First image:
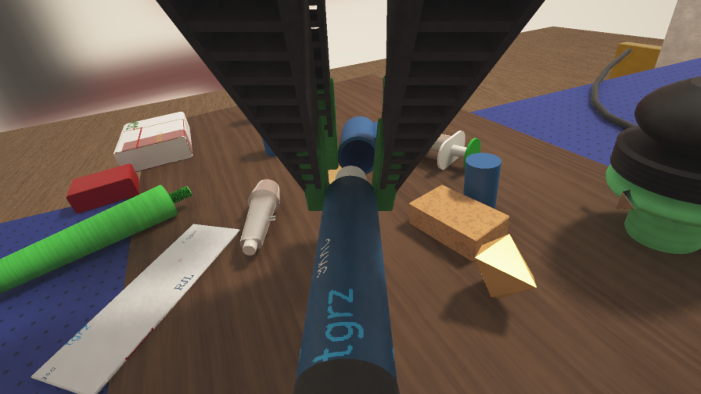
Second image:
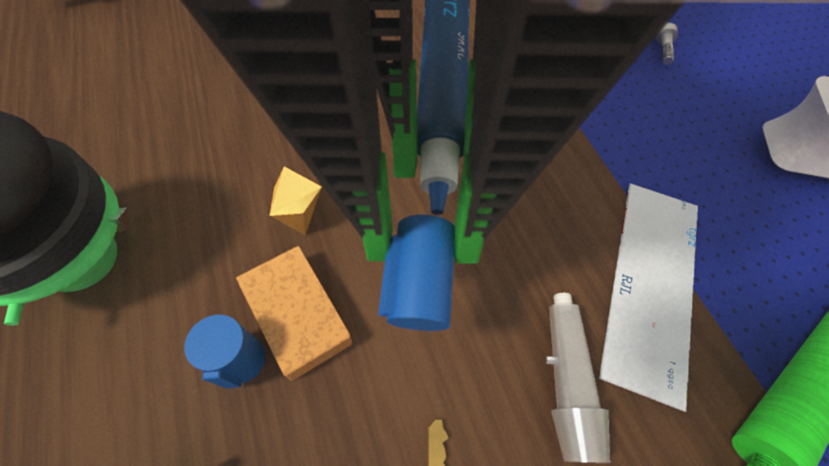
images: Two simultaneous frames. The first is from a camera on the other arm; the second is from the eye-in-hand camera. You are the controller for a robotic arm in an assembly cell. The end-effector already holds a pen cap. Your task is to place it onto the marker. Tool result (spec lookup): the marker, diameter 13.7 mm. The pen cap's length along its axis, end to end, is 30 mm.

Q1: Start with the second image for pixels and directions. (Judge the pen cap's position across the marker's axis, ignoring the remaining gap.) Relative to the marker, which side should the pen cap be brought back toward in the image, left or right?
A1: Right

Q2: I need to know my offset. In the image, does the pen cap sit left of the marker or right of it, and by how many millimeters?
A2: Left of it, 3.1 mm

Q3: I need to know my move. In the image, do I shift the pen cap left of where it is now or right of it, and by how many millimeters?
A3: Right of it, 3.1 mm

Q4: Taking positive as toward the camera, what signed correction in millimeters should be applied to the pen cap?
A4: -3.0 mm

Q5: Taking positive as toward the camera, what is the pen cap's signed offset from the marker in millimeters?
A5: +3.0 mm

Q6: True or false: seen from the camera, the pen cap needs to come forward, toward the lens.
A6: False

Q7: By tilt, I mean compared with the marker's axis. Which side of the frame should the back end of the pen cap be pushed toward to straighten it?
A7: Right

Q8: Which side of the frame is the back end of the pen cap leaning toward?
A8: Left
